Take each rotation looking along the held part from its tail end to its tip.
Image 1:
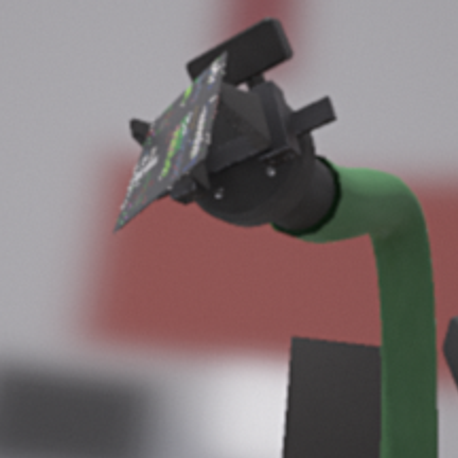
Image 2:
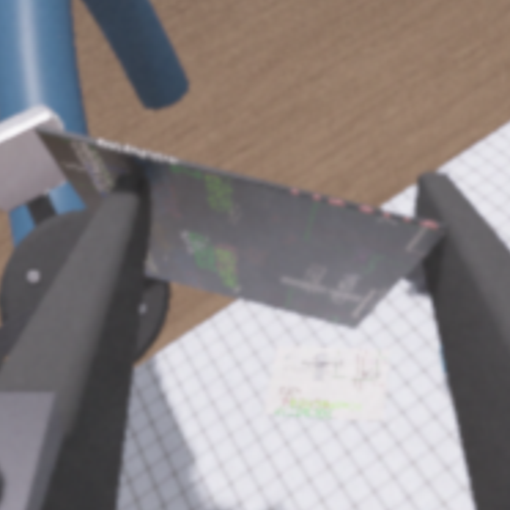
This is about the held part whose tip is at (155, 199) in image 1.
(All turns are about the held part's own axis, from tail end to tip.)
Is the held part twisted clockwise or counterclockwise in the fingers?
Clockwise
